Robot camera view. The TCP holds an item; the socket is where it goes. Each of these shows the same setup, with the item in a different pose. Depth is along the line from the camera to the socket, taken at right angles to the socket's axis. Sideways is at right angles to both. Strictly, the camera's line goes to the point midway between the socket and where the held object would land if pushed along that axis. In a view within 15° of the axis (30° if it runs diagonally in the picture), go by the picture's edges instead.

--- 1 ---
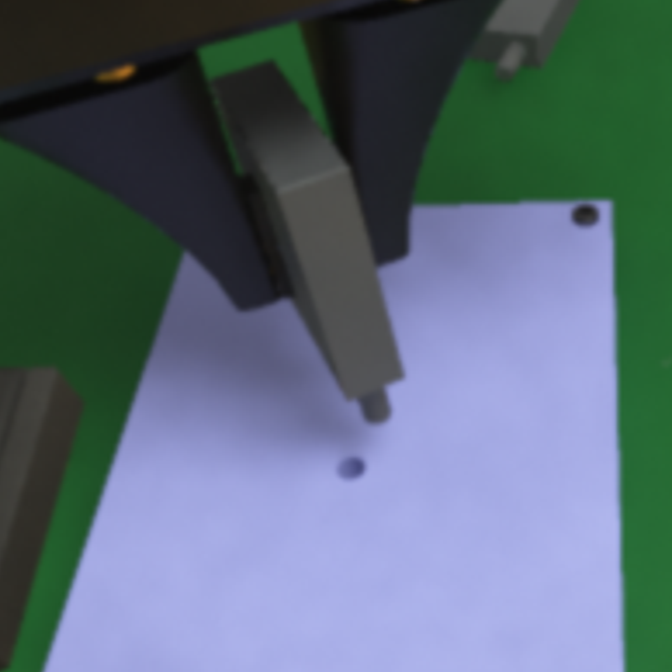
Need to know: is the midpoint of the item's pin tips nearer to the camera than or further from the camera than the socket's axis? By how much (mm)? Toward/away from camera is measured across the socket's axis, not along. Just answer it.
further, 1.3 mm

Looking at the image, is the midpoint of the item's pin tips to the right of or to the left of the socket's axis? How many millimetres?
right, 2.5 mm
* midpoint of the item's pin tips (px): (358, 382)
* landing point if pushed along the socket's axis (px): (370, 419)
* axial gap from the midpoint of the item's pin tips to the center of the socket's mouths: 9.8 mm

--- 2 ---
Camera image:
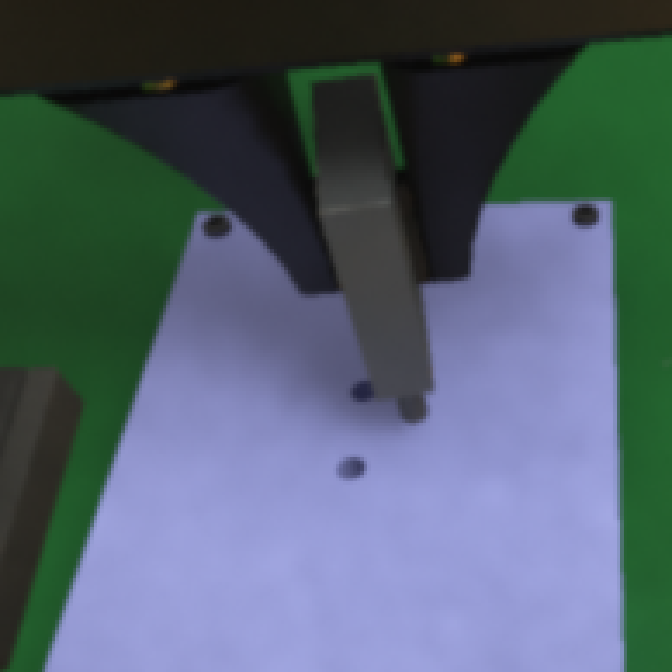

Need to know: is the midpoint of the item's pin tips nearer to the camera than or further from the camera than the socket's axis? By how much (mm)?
further, 6.1 mm

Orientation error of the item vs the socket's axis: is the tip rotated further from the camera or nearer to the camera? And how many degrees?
further, 2.2°

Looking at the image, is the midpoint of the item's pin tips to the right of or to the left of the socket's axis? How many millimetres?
right, 11.4 mm
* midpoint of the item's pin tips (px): (410, 376)
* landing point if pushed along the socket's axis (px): (413, 388)
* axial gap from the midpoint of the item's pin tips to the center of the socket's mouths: 3.2 mm

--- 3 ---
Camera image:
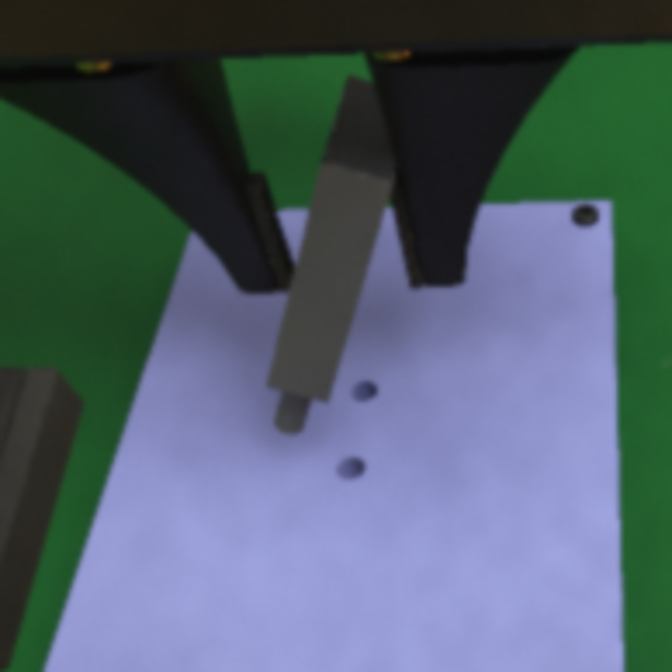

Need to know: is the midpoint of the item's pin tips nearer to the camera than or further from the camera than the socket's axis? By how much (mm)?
further, 4.6 mm

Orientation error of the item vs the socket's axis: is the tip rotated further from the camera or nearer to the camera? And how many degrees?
nearer, 1.5°

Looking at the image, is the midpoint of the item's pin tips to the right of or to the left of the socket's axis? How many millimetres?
left, 8.1 mm
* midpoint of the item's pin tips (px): (296, 394)
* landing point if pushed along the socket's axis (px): (307, 424)
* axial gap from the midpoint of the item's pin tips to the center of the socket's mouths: 8.0 mm
